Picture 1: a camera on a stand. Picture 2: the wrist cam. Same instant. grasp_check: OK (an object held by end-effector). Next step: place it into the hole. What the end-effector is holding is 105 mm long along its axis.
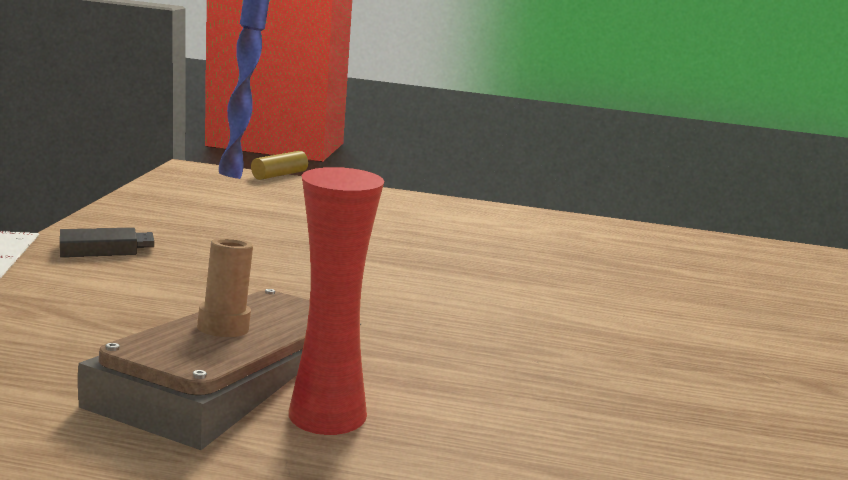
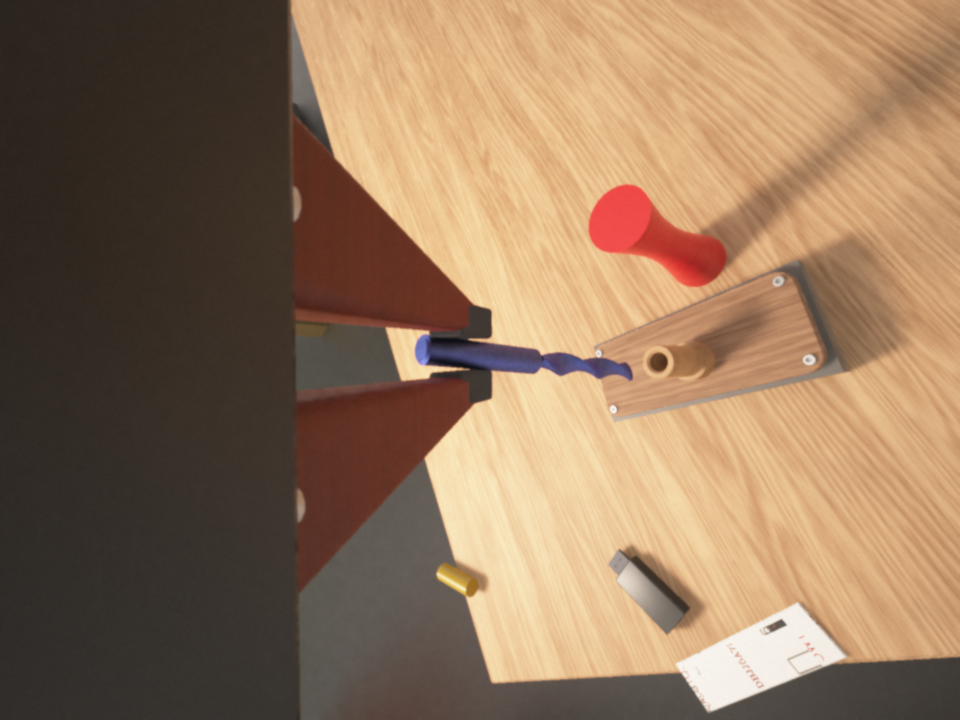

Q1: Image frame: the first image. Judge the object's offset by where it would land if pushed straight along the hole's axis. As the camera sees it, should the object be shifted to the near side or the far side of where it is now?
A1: the near side

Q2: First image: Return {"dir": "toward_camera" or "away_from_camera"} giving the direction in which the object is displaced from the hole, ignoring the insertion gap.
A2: {"dir": "away_from_camera"}

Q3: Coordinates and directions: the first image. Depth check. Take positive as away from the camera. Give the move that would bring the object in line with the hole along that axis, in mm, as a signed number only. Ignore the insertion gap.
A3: -1.9

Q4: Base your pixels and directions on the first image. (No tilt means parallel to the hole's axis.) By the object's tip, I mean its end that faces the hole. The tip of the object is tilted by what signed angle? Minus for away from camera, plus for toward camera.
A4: -4.9°

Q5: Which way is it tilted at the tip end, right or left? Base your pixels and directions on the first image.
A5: left

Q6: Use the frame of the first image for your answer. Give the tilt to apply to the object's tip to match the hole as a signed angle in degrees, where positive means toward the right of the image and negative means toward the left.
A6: +2.4°

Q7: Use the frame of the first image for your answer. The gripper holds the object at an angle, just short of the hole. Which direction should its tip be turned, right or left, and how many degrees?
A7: Right, 2.4 degrees

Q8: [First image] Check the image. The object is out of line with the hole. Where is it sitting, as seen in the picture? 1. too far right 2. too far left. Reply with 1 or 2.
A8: 2
